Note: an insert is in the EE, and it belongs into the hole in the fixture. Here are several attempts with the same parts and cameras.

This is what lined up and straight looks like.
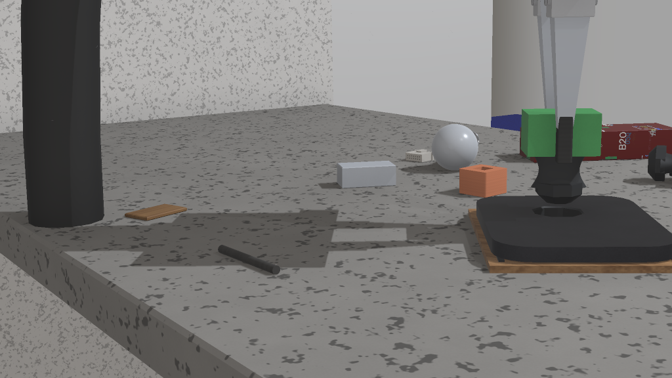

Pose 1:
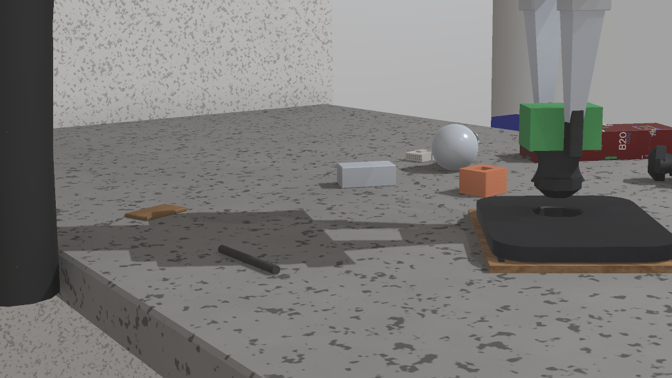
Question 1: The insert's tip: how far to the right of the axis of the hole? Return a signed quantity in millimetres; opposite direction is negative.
-0.5
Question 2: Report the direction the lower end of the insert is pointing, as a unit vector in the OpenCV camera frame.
[0.01, 0.98, 0.19]

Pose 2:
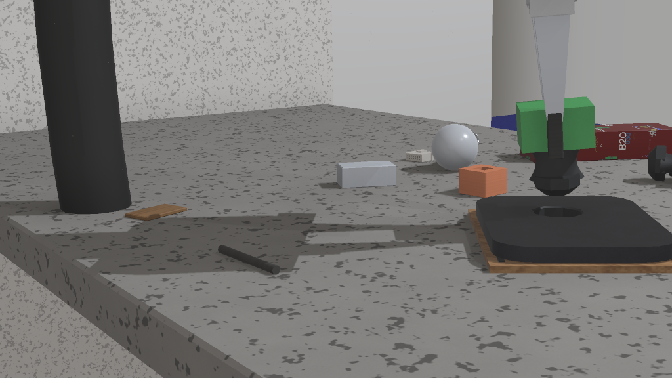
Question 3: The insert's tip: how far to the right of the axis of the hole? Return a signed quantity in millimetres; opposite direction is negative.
-0.7
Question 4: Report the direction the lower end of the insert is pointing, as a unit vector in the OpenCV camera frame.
[0.10, 0.96, 0.27]

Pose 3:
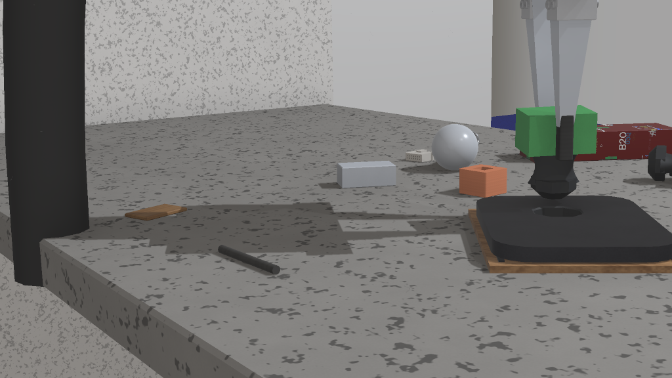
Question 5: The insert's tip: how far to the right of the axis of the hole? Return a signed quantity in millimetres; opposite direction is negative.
-3.0
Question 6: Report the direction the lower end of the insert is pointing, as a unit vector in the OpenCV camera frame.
[0.03, 0.96, 0.27]
